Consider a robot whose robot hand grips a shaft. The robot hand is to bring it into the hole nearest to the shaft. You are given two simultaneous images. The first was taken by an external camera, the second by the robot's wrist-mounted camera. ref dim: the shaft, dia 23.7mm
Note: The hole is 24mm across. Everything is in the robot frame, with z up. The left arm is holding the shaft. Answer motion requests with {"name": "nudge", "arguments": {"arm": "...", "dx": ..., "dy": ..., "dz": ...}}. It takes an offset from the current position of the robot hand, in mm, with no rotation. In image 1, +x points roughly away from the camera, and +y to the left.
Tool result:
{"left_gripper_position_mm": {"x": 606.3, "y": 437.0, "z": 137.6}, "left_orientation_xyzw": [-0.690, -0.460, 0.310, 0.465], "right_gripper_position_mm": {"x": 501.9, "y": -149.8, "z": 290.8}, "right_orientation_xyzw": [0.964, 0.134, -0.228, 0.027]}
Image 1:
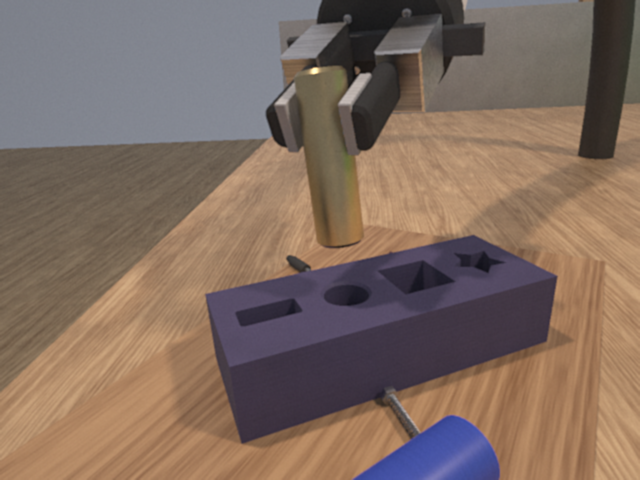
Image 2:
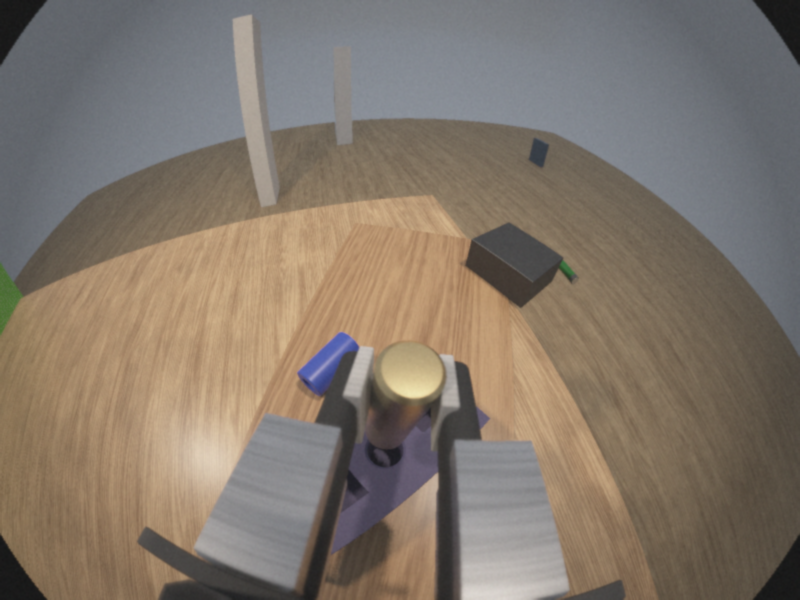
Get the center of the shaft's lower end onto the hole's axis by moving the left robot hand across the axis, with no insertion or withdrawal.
{"name": "nudge", "arguments": {"arm": "left", "dx": 4.0, "dy": -1.7, "dz": 0.0}}
